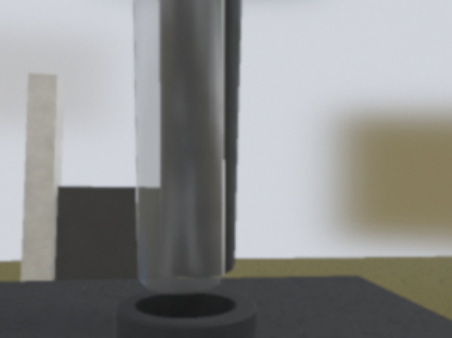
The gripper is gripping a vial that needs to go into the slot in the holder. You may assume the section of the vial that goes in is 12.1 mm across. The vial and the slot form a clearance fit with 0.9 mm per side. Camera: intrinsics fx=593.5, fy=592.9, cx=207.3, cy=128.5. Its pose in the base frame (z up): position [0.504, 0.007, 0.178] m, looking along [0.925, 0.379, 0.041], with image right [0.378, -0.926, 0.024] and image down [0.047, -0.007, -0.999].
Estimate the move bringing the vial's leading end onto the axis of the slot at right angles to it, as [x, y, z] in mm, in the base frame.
[-1.8, -1.5, 0.0]
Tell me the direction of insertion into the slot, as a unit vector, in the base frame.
[0.01, -0.02, -1.00]
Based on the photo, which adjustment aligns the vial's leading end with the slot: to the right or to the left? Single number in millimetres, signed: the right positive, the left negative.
1
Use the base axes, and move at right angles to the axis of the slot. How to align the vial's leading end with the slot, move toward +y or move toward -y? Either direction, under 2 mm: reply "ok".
ok
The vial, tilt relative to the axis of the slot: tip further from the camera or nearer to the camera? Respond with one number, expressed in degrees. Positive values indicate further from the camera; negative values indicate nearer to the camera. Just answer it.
8
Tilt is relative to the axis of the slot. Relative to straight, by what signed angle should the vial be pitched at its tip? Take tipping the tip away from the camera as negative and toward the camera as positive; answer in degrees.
+8°
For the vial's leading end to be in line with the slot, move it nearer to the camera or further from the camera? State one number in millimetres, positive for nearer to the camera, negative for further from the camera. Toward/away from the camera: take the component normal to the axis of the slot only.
2
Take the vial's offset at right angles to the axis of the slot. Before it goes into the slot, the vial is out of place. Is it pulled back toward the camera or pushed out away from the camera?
Pushed out
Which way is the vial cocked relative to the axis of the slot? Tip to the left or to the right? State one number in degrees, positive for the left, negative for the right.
-1
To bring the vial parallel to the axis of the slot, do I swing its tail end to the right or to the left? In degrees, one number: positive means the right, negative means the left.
1
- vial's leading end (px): (181, 279)
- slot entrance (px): (185, 304)
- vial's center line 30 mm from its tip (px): (179, 64)
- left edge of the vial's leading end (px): (142, 280)
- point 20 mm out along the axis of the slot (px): (186, 157)
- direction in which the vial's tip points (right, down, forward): [0.01, 0.99, 0.11]
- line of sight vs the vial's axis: 70°
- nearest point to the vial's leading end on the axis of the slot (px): (185, 283)
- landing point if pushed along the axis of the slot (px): (181, 300)
